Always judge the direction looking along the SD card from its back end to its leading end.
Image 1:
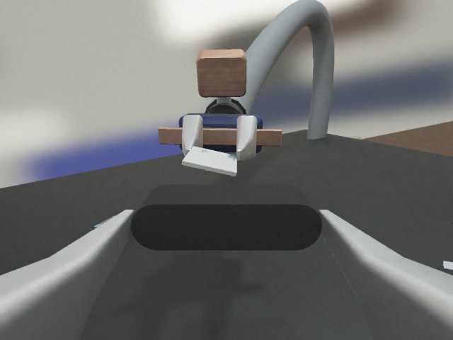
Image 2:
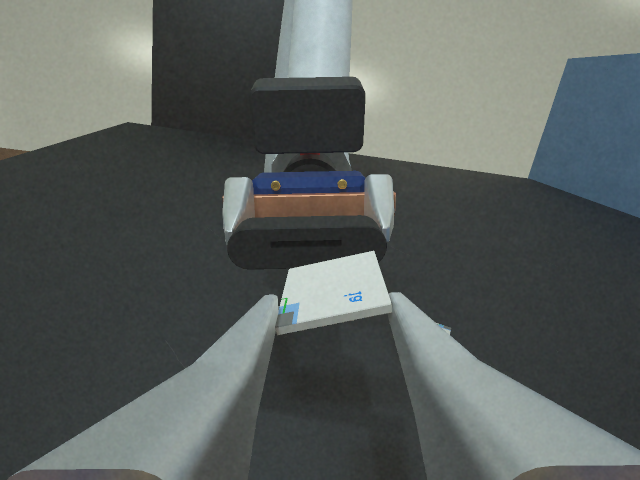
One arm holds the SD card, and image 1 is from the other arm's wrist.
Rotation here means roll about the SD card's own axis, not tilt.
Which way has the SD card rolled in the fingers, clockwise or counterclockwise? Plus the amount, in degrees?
12° counterclockwise
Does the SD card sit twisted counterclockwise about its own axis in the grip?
Yes
